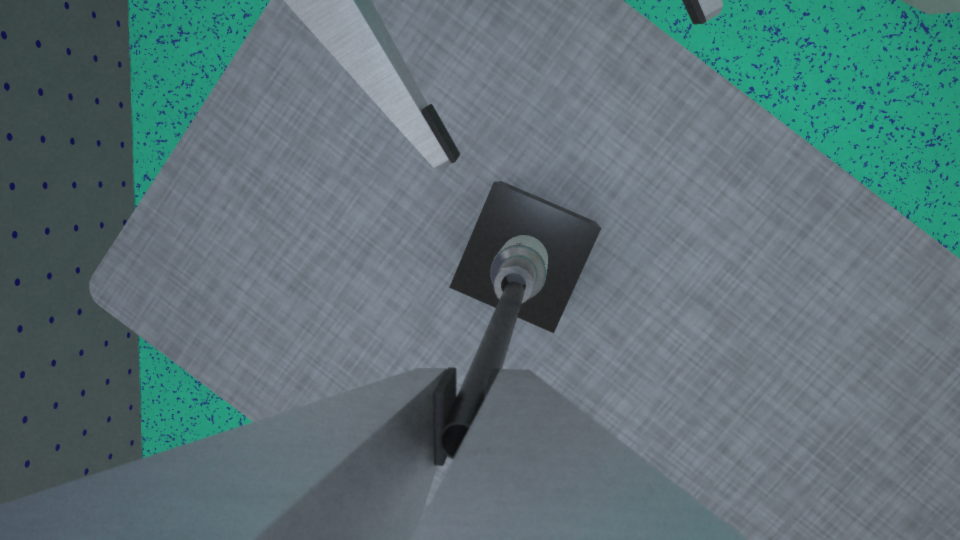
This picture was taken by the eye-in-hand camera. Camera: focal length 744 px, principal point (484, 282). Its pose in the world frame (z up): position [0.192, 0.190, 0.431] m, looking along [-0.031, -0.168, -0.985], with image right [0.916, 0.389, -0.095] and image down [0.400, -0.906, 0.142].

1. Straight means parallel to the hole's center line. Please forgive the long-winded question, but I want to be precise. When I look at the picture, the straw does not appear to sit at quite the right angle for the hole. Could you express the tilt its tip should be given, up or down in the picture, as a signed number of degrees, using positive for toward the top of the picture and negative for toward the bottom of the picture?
-2°
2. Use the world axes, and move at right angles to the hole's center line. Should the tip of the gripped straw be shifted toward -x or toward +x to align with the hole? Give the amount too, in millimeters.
-x, 1.2 mm
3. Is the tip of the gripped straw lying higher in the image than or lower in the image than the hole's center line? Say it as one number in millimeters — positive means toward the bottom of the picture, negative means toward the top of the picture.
1.8
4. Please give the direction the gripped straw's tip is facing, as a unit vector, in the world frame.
[0.00, 0.05, -1.00]
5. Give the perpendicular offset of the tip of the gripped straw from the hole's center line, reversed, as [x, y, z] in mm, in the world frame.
[-1.2, 1.4, 0.0]
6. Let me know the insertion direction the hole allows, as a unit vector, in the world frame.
[0.00, 0.00, -1.00]
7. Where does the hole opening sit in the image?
(513, 285)
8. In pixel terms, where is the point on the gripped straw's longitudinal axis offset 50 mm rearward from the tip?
(502, 322)
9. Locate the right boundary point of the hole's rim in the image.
(525, 285)
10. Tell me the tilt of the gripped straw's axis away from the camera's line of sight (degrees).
12 degrees
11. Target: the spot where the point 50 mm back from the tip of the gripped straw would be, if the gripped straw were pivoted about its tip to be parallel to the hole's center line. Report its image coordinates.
(505, 316)
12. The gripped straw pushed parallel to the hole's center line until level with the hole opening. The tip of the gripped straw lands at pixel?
(514, 290)
